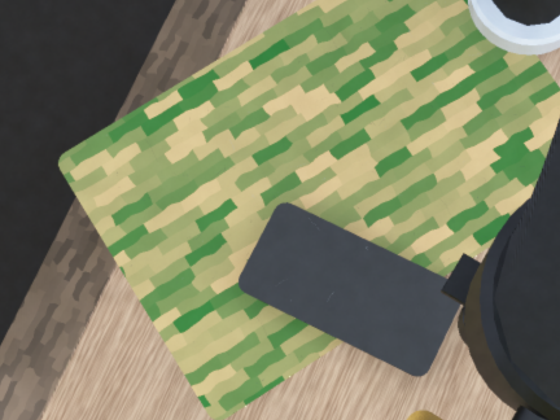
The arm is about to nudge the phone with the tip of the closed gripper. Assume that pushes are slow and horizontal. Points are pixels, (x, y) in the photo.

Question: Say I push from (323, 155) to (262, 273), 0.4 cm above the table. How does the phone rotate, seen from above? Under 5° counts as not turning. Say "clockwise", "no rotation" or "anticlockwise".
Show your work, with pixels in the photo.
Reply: In the photo, it goes mostly down.
The center of mass is at (351, 288).
The push's line passes left of the center of mass.
Pushing down, left of the center of mass, turns it counterclockwise.
Answer: anticlockwise
